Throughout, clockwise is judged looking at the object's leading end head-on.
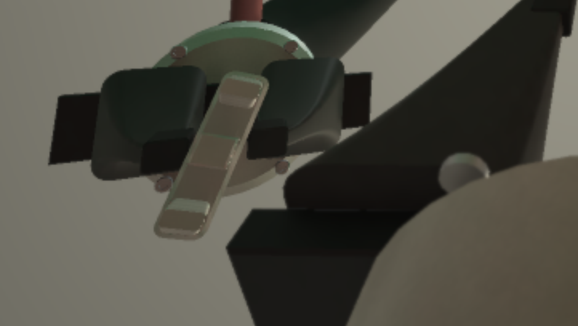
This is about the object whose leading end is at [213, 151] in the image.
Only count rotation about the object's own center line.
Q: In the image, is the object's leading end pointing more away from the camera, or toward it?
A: Toward
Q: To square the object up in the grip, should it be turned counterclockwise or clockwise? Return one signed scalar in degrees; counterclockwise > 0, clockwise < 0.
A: +17.7
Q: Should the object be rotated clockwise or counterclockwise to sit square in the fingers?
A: Counterclockwise
